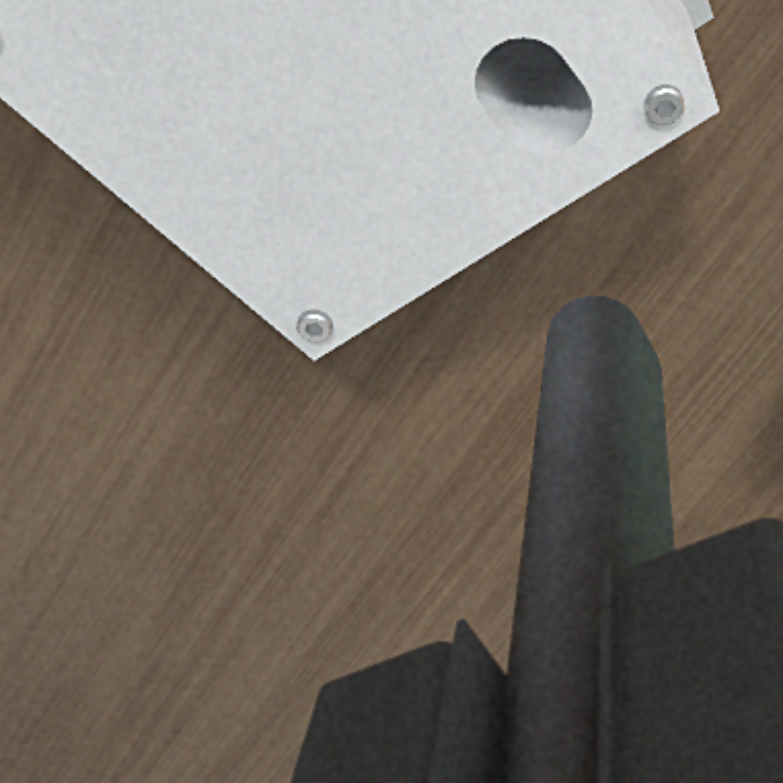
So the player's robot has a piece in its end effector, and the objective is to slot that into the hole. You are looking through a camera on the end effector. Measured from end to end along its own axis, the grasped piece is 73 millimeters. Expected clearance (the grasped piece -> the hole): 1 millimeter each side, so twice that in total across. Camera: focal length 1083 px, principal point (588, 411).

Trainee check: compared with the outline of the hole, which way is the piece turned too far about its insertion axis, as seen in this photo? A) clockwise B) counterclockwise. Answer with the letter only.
A
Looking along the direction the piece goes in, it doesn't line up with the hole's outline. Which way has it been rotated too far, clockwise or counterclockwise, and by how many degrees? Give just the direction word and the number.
clockwise 7.1
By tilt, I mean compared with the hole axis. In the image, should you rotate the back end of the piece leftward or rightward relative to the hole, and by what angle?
Rightward, 4.4°
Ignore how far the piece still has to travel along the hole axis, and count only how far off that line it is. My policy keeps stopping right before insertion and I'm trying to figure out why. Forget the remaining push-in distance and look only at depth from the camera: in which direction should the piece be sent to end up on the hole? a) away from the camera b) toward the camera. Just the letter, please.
b
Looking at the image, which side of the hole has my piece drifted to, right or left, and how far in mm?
Right, 5 mm
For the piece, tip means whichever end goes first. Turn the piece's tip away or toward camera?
toward
